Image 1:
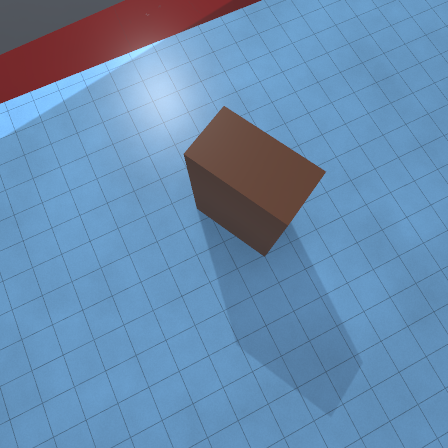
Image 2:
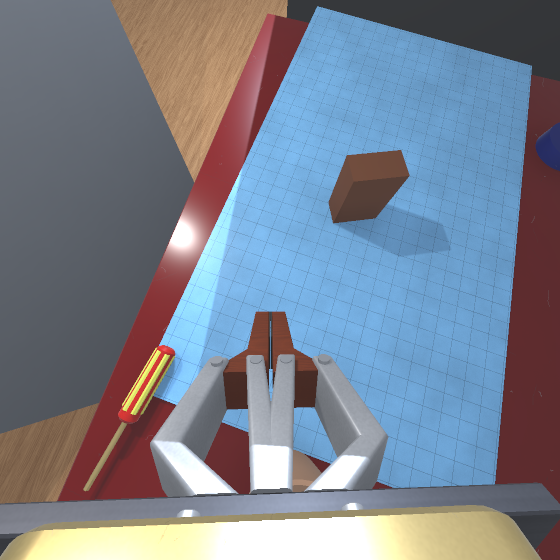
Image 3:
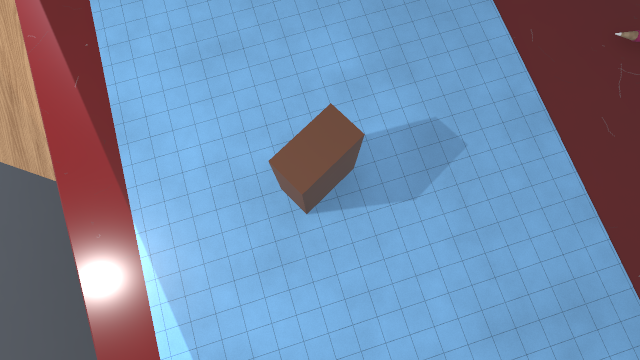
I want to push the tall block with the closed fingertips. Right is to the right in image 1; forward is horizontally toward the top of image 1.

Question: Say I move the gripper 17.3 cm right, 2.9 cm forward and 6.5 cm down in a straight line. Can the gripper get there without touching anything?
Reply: No
